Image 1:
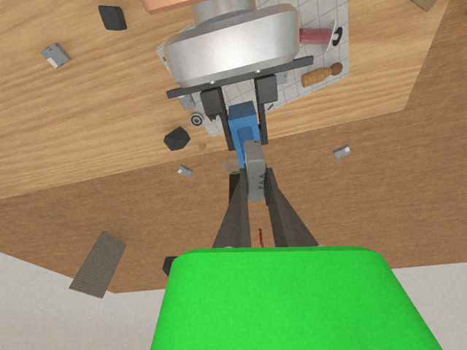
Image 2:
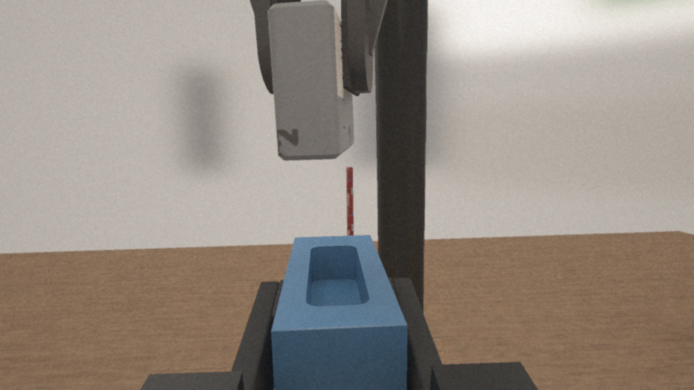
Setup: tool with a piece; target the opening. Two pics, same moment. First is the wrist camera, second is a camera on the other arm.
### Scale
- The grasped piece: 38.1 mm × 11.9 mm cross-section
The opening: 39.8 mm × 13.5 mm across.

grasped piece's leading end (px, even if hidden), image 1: [252, 160]
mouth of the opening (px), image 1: [248, 146]
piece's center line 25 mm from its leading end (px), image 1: [256, 181]
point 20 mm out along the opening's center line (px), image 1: [249, 158]
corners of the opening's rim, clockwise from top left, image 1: [236, 128], [251, 125], [258, 161], [245, 163]
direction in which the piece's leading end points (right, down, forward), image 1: [-0.02, -0.64, 0.77]
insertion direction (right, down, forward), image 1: [0.00, -0.64, 0.77]
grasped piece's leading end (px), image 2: [323, 152]
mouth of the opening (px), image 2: [335, 270]
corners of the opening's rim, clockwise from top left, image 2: [311, 246], [355, 245], [371, 304], [304, 306]
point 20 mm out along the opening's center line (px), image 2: [333, 192]
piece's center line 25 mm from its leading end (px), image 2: [317, 36]
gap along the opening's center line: 30.2 mm
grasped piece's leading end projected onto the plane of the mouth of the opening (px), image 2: [326, 276]
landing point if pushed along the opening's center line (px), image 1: [249, 141]
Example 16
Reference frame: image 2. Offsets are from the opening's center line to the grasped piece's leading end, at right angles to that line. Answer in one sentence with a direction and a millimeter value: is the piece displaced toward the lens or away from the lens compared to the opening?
It is displaced 4.3 mm toward the lens.
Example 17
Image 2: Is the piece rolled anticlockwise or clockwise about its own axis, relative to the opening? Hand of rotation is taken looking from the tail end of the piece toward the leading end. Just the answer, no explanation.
clockwise
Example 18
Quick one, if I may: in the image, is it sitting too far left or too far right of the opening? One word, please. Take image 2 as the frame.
left
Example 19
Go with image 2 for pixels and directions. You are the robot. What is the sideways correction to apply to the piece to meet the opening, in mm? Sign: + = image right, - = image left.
+2.2 mm
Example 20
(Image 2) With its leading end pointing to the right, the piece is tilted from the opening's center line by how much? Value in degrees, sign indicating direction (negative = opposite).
1
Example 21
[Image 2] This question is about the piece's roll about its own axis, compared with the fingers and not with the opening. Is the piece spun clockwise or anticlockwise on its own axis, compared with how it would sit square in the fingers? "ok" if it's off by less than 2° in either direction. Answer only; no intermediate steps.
anticlockwise
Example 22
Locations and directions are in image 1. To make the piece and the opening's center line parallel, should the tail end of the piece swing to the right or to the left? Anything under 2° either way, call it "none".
none
